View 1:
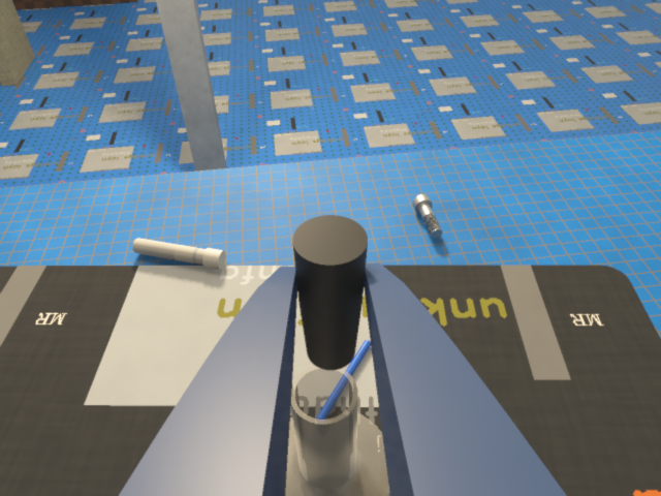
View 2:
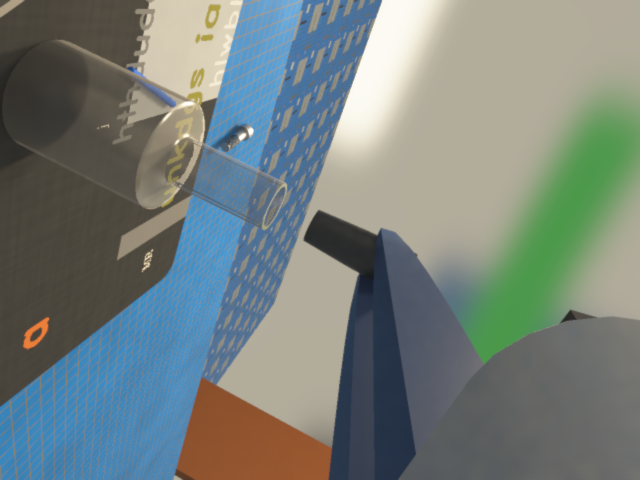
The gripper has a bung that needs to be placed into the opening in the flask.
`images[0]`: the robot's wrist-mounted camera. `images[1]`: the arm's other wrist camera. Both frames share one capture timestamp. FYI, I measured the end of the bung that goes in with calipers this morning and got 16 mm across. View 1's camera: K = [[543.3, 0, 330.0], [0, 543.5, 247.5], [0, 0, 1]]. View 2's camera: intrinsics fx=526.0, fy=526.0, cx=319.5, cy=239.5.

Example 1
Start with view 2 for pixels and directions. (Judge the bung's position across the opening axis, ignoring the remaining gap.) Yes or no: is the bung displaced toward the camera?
No

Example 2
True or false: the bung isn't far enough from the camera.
False

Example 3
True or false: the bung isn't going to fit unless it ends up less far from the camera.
True
